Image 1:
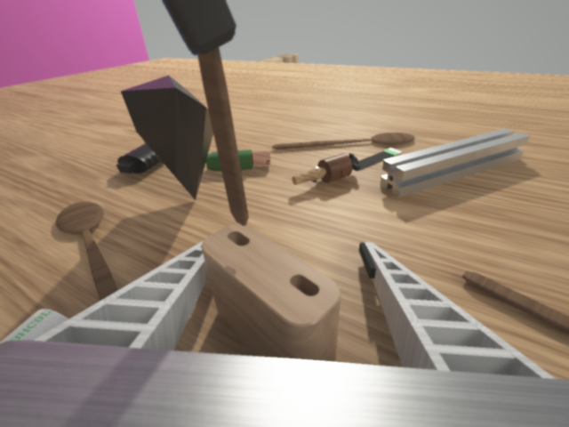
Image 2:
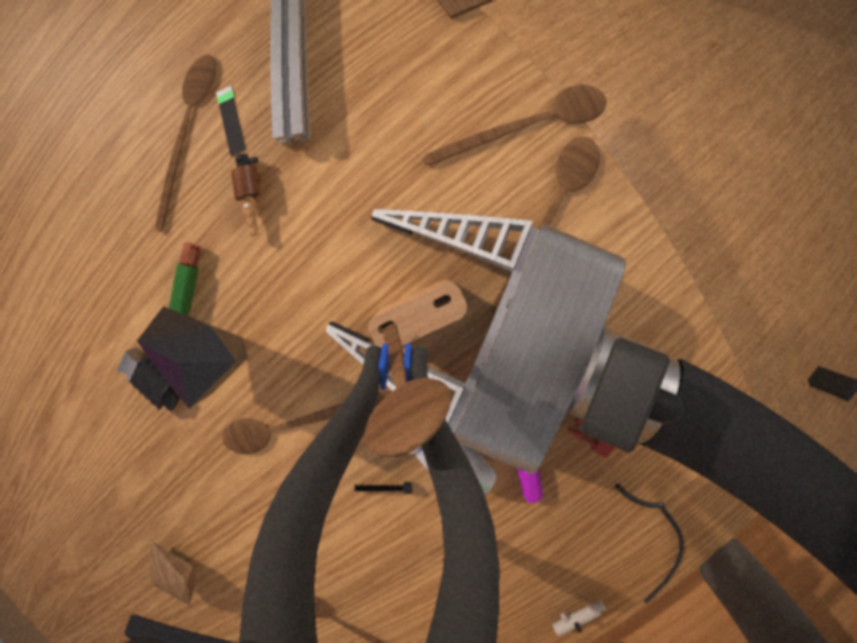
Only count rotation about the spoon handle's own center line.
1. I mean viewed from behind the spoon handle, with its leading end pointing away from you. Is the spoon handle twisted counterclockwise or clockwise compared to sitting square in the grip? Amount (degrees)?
30 degrees counterclockwise

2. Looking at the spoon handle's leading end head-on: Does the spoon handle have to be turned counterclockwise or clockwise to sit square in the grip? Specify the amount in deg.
30 degrees counterclockwise
